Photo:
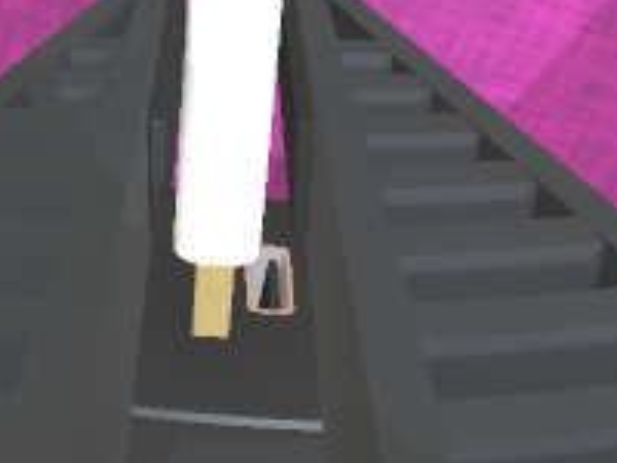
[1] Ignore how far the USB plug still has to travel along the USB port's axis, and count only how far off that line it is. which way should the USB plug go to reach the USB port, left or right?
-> right

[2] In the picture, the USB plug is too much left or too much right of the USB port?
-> Too much left

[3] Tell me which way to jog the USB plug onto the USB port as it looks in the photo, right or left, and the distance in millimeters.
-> Right, 6.6 millimeters

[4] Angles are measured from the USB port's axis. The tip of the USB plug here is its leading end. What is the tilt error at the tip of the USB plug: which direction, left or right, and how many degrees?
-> Right, 5°

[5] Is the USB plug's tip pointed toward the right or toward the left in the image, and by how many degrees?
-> Toward the right, 5°

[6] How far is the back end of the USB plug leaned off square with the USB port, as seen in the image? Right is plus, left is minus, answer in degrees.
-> -5°

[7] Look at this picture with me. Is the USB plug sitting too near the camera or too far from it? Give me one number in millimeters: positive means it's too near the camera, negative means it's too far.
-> +9.6 mm

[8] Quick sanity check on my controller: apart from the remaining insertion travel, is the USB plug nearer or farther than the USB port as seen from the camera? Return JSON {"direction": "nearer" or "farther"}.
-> {"direction": "nearer"}

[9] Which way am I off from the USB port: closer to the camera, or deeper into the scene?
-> Closer to the camera.

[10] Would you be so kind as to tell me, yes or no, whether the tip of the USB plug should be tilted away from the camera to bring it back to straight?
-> Yes
